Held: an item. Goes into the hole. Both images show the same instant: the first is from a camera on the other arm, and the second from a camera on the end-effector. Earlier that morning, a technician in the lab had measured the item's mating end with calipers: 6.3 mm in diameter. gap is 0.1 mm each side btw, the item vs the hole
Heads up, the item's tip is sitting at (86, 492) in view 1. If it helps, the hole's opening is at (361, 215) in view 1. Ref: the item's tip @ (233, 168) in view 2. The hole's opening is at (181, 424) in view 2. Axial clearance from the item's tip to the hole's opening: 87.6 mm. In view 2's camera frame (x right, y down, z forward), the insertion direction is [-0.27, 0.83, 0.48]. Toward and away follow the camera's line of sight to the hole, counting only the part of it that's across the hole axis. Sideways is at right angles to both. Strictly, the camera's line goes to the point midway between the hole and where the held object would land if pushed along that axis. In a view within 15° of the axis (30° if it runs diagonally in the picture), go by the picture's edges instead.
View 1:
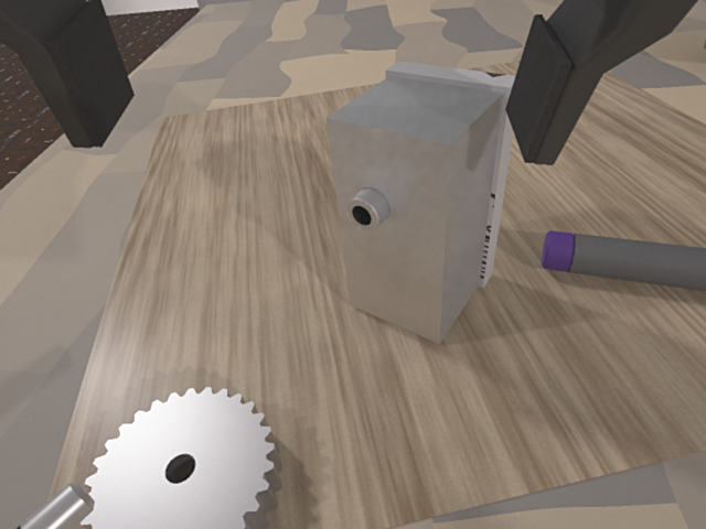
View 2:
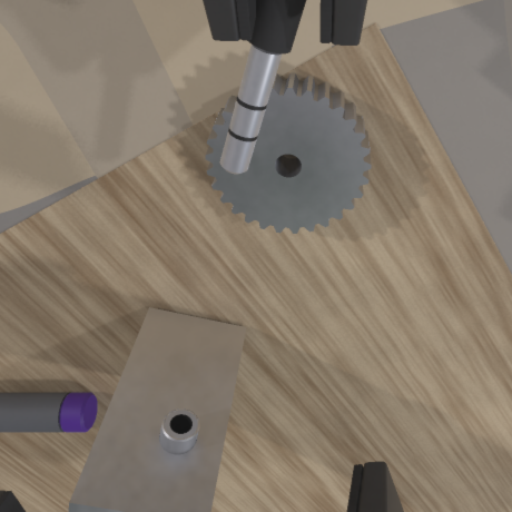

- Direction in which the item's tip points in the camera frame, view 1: [0.61, -0.56, 0.56]
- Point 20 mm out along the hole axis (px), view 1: (318, 256)
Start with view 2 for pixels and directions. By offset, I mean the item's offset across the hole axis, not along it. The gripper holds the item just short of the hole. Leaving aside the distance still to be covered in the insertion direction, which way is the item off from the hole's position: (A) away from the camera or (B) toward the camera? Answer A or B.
A
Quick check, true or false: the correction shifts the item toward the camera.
True
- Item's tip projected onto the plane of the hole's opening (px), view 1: (365, 223)
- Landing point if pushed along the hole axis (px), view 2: (179, 416)
